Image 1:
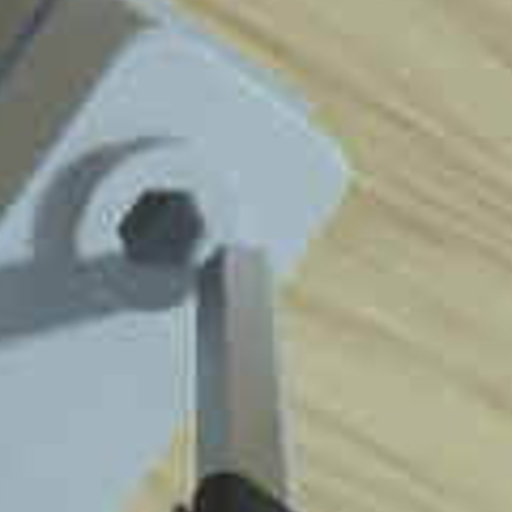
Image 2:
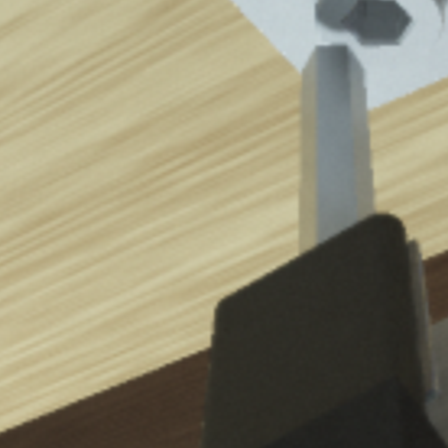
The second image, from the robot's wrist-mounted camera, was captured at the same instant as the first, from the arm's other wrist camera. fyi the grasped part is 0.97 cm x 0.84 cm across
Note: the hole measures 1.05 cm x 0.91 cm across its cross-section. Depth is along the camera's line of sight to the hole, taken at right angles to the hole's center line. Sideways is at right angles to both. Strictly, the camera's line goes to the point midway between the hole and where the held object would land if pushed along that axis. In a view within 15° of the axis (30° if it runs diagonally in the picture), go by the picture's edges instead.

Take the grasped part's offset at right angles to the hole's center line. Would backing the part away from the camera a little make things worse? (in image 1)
Yes

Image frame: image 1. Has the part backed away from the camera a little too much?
Yes

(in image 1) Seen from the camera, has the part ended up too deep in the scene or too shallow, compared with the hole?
Too deep

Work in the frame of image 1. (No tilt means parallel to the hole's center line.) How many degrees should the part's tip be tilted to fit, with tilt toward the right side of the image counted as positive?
-16.8°

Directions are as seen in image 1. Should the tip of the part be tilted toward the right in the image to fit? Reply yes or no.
no

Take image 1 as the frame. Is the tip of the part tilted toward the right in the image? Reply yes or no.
yes

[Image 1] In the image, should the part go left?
Yes

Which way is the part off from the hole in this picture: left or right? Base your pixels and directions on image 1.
right
